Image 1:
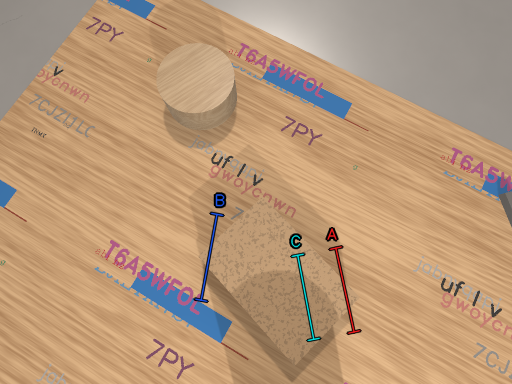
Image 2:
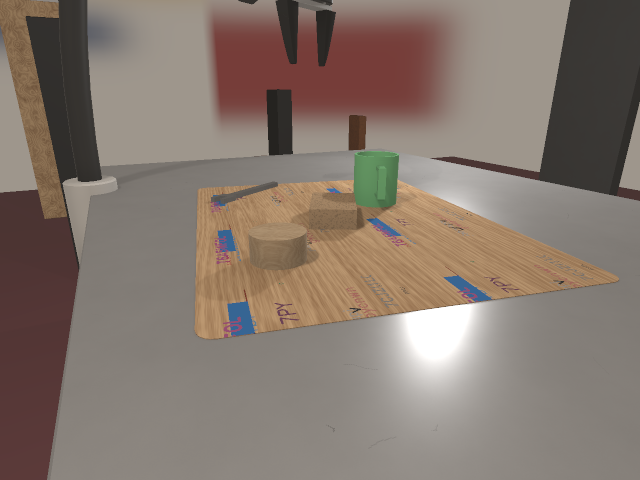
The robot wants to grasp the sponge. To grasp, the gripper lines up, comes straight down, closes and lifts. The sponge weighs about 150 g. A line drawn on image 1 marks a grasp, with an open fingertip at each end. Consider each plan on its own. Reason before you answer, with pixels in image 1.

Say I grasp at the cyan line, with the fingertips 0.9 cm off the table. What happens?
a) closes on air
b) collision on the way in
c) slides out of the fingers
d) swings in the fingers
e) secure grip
Open fingertips: (297, 255) and (313, 339)
Way in: a finger hits the sponge at (296, 255).
Answer: b

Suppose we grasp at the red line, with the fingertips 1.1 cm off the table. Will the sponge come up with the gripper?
Open fingertips: (335, 248) and (354, 331)
Way in: clear.
The fingers overlap it by 1.7 cm from their tips.
They meet a corner or a slope.
That's too steep for friction to hold.
Answer: No
